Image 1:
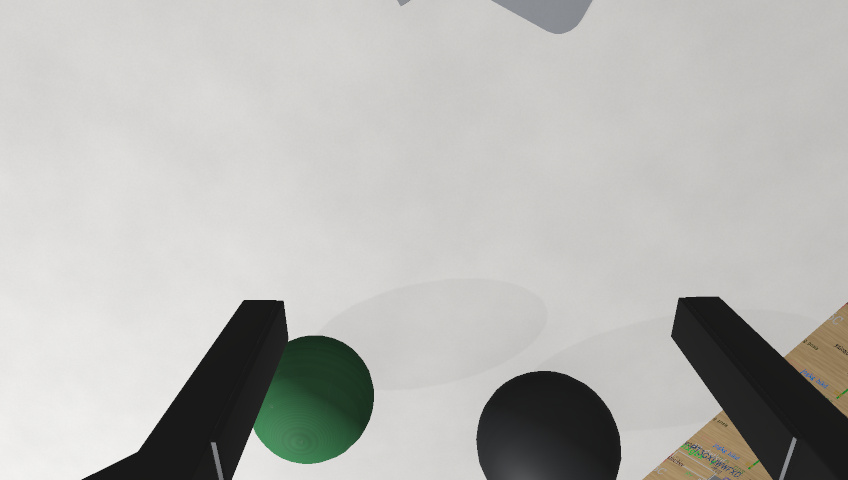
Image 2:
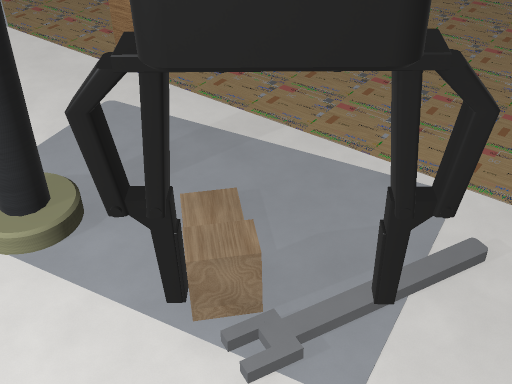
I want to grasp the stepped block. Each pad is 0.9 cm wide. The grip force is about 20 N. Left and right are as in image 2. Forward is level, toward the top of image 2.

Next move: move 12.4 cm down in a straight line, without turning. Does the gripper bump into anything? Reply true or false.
false
